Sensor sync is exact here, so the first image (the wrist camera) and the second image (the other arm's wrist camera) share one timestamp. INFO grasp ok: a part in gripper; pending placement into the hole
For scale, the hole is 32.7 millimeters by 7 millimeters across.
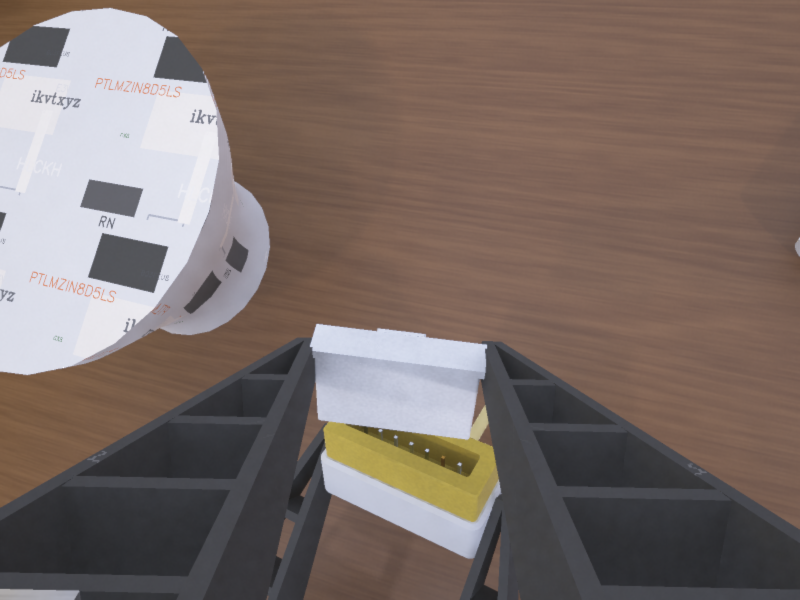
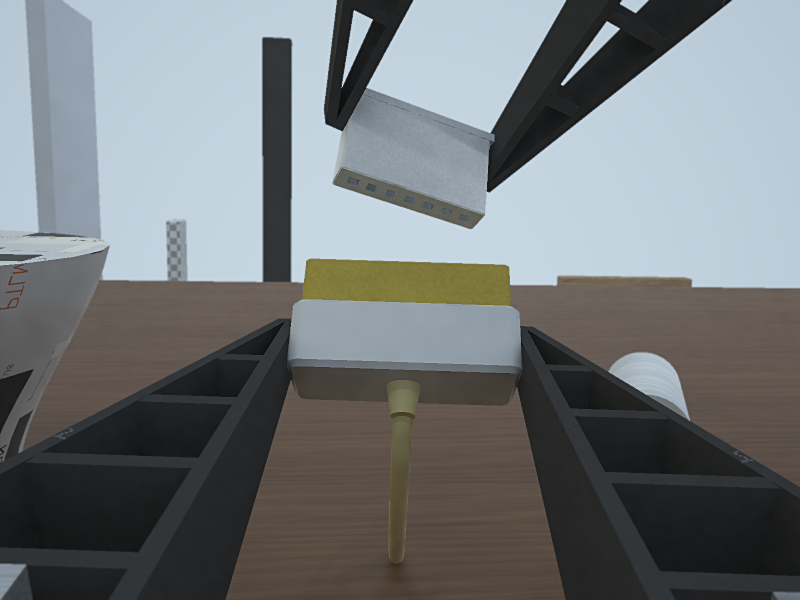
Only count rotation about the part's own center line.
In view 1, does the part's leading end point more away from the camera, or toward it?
away
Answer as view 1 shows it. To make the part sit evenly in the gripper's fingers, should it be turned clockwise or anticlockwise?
anticlockwise
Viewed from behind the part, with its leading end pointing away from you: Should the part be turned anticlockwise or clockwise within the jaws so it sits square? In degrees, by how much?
7° anticlockwise
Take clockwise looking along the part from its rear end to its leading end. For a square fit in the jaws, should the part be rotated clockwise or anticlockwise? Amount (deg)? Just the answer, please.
7° anticlockwise
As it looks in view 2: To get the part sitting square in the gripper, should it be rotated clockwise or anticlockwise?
clockwise
